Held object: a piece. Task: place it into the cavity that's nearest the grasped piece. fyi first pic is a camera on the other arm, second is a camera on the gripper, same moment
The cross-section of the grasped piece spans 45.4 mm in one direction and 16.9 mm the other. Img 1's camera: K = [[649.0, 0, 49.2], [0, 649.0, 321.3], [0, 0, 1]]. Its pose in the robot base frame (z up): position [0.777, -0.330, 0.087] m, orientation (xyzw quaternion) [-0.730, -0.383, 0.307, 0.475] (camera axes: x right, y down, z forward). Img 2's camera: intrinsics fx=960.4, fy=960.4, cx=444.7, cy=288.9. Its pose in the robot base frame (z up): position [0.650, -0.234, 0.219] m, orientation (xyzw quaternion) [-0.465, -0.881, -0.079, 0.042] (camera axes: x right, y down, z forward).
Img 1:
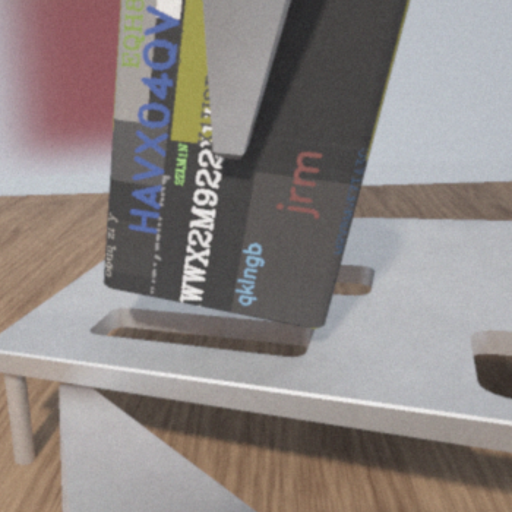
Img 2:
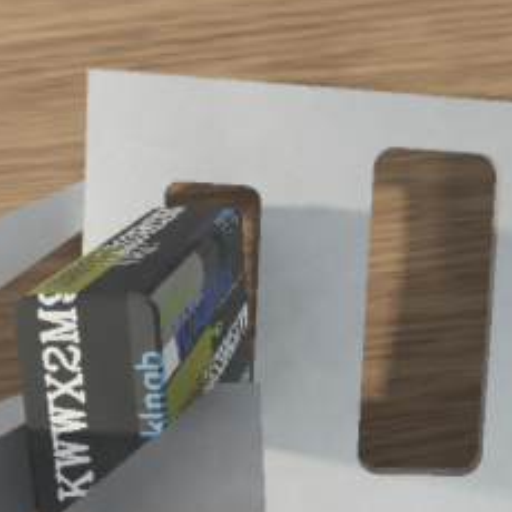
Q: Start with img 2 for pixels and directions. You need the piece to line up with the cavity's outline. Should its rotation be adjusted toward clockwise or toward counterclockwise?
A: It should be adjusted toward clockwise.
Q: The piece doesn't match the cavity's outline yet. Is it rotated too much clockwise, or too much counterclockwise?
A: It's rotated too much counterclockwise.
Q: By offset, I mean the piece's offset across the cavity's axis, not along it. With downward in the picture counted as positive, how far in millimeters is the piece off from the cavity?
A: +3.3 mm
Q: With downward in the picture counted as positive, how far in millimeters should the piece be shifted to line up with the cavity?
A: -3.3 mm
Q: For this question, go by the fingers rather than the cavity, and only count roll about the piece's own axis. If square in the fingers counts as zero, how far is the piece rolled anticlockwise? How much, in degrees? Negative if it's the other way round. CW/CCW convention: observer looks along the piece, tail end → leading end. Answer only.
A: 0
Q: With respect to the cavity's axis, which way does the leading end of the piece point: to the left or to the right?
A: right
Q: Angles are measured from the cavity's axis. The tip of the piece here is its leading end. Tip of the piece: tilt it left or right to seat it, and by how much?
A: Left by 6°
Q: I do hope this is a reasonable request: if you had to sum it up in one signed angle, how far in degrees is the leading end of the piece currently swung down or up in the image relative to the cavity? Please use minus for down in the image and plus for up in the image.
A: +9°
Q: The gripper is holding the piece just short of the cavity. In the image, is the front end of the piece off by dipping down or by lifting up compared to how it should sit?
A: up
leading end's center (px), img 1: (213, 291)
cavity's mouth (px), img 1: (198, 329)
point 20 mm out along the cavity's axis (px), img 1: (197, 241)
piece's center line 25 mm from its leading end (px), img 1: (231, 177)
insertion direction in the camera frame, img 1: [0.08, 0.93, 0.36]
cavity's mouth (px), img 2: (208, 305)
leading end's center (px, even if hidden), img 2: (202, 329)
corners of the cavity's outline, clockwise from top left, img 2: (164, 179), (262, 186), (251, 425), (155, 423)
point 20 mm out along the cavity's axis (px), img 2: (197, 318)
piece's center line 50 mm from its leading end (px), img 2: (126, 438)
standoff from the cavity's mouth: 0.92 cm
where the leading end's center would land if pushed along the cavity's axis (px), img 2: (207, 322)
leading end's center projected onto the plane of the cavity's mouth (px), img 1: (213, 331)
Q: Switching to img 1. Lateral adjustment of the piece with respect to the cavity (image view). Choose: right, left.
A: Left
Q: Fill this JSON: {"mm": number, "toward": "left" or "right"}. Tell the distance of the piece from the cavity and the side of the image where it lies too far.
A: {"mm": 3.2, "toward": "right"}
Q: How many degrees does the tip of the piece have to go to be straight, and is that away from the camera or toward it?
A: 8°, toward the camera
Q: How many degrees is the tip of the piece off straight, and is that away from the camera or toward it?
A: 8°, away from the camera
